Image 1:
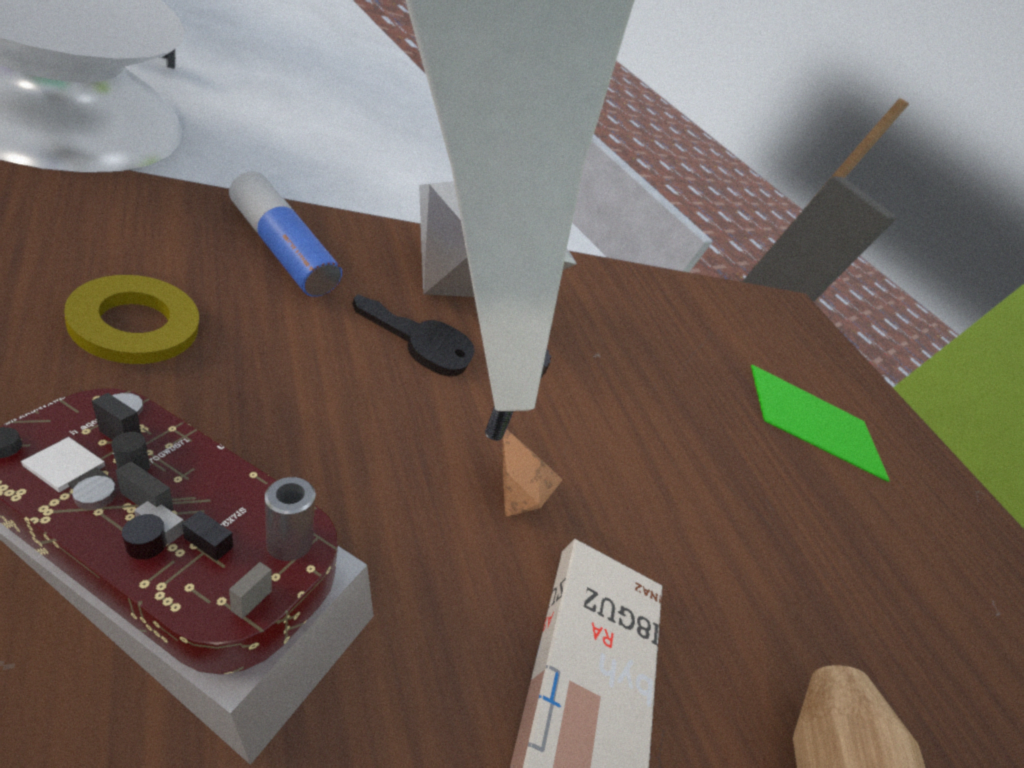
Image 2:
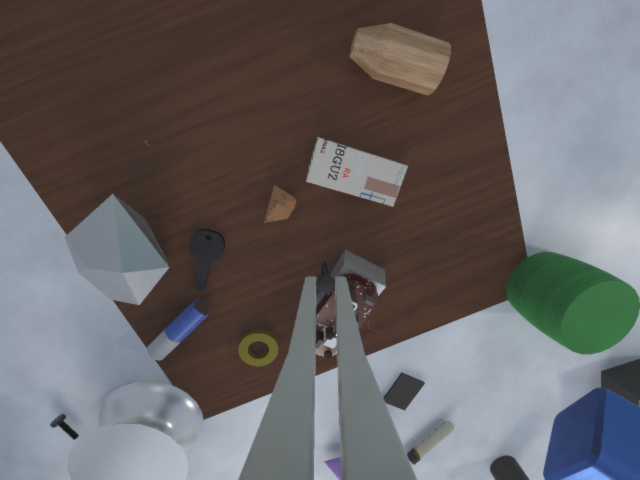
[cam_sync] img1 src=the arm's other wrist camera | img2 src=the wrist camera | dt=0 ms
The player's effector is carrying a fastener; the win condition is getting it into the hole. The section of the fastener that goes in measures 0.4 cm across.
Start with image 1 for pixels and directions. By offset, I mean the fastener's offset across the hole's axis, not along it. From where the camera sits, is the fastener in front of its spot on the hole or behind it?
behind

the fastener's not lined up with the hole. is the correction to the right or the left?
to the left

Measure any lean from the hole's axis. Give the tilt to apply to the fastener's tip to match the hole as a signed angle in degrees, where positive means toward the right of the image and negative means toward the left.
+3°

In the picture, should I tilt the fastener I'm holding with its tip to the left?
No
